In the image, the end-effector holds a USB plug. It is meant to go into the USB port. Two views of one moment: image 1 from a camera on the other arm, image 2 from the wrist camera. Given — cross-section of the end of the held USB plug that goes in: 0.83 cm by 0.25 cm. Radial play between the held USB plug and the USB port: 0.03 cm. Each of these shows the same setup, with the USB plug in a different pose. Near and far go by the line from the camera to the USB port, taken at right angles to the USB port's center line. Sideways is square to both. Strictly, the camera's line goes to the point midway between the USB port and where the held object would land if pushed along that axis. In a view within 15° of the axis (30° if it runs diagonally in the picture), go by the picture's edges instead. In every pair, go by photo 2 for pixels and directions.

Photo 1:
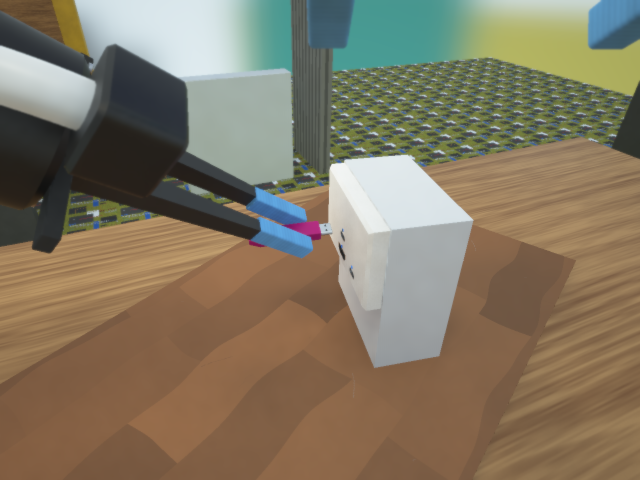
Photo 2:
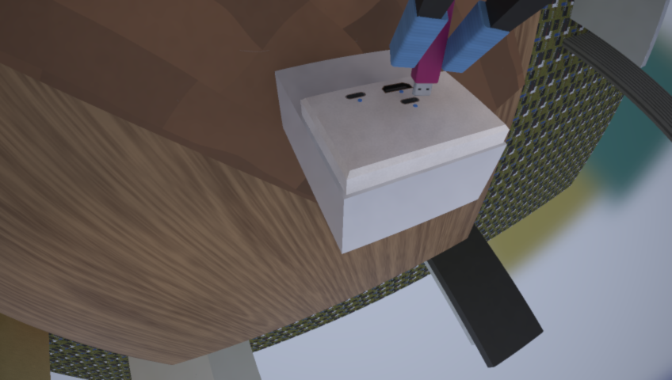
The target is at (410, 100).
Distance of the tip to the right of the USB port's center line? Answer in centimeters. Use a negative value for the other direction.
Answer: 0.4

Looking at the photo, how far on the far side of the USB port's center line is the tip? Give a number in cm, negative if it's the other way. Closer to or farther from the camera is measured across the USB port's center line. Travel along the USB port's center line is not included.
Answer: -0.4

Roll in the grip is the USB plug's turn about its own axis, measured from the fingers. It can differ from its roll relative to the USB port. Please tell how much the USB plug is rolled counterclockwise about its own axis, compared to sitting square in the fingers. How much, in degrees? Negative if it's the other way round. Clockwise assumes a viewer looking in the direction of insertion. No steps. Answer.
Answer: 7

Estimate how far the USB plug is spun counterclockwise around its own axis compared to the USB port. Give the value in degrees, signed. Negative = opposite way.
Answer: -15

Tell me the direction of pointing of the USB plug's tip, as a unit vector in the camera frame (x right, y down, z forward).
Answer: [-0.01, 0.65, 0.76]

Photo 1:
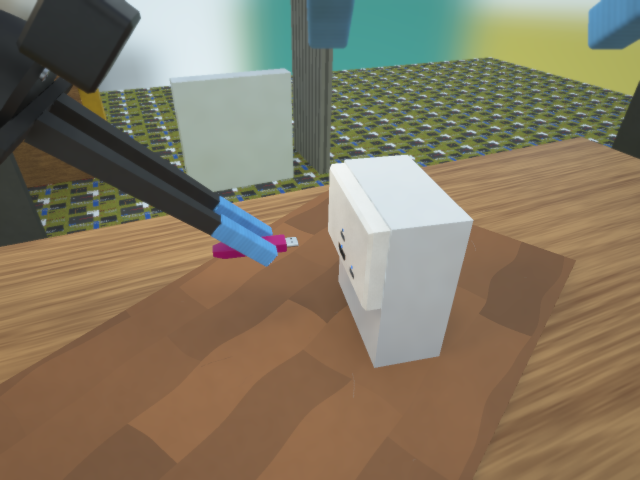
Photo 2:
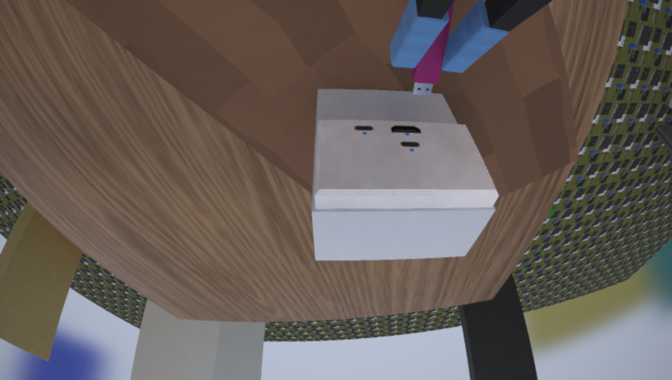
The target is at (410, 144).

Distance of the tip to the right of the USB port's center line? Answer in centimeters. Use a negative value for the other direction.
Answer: 0.0

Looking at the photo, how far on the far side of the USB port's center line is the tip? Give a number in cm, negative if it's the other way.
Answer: 0.0

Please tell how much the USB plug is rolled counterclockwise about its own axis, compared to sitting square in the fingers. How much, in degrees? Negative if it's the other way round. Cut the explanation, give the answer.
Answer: 0

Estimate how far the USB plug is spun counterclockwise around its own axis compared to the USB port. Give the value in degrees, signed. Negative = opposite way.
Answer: 0

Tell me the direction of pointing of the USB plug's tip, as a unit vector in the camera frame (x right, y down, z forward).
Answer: [-0.01, 0.65, 0.76]

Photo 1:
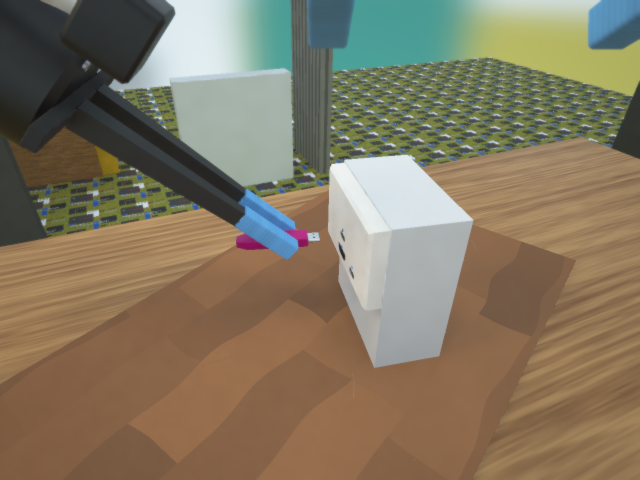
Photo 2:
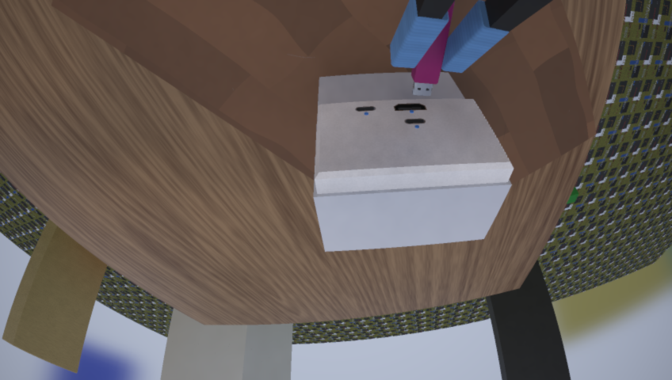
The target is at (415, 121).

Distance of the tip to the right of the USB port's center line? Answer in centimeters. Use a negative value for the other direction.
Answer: 0.2

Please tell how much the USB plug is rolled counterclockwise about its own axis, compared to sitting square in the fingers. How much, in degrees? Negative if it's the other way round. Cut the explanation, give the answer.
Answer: 0

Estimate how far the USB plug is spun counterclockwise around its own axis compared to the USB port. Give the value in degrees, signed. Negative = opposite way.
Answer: 0

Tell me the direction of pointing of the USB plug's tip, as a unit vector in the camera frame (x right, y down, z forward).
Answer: [-0.01, 0.65, 0.76]

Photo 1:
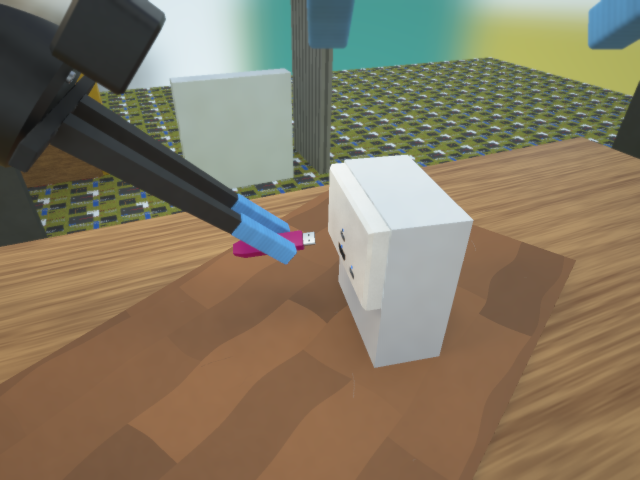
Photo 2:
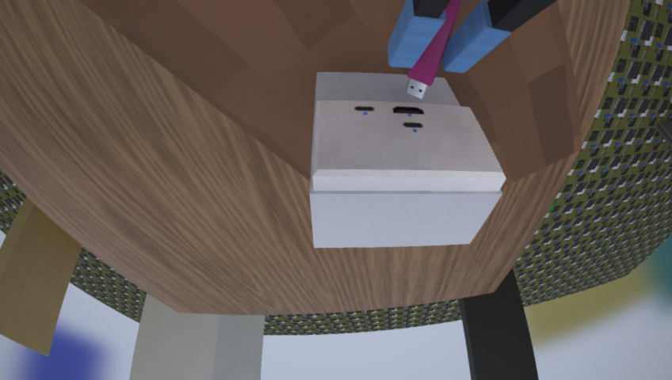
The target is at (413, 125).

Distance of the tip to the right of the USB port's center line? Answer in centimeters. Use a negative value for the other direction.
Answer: -0.2

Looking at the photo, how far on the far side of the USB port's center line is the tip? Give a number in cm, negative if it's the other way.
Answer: -0.4

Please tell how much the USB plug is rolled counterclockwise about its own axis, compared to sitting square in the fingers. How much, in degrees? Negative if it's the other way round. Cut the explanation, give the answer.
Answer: -26

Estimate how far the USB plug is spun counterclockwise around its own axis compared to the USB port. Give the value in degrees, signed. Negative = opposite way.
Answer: -27

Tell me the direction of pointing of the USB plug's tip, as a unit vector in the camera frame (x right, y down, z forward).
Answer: [-0.21, 0.75, 0.63]

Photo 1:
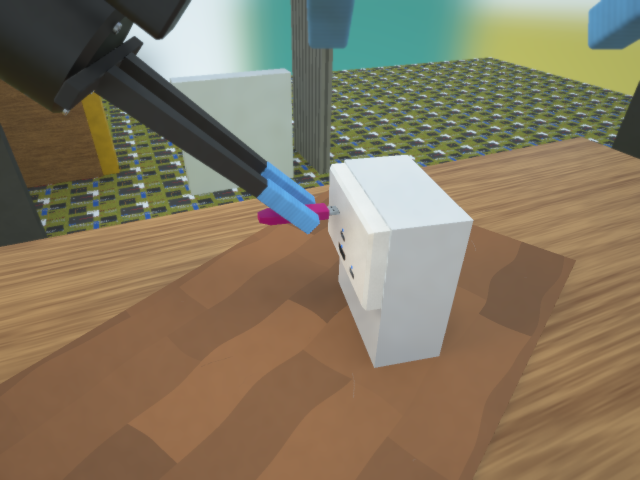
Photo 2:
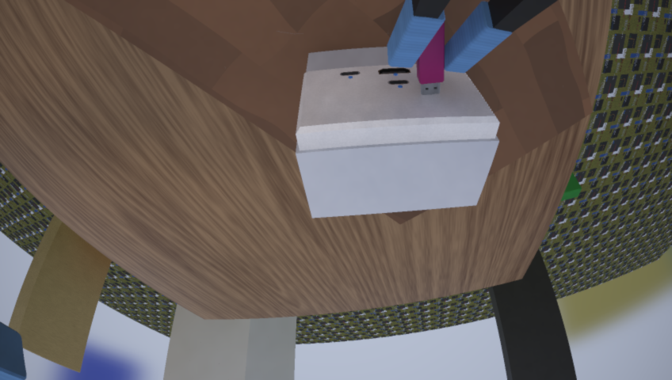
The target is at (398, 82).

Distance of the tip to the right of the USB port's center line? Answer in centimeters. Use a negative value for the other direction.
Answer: 1.4

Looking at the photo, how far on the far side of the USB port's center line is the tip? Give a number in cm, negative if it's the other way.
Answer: -0.8

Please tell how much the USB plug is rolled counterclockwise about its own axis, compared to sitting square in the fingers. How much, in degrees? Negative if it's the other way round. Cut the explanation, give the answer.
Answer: -1

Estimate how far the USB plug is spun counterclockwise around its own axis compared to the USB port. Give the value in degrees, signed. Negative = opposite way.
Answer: -1

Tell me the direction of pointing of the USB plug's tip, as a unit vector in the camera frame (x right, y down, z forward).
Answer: [0.21, 0.58, 0.79]

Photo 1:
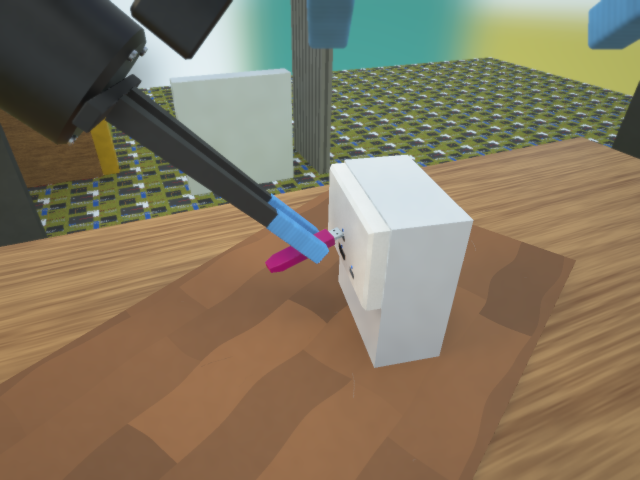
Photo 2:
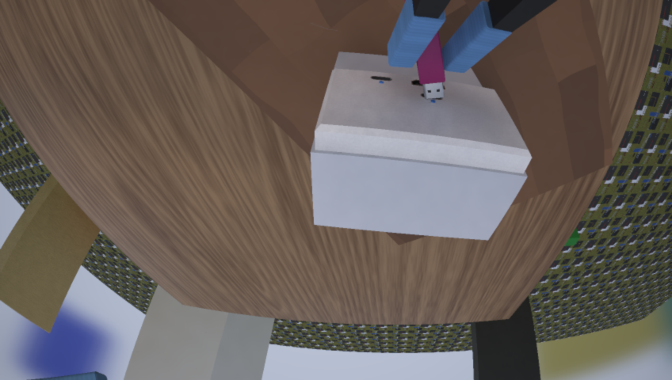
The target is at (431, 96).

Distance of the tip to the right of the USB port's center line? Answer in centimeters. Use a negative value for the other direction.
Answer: 0.1

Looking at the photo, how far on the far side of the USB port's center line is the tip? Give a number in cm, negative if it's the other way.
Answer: -0.3

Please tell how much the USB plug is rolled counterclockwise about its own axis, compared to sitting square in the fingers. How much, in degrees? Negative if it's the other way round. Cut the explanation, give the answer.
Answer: -14

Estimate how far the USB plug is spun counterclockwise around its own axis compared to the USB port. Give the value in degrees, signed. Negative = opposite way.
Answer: -5

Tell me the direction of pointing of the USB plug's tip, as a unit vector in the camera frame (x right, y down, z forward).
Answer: [0.25, 0.80, 0.54]
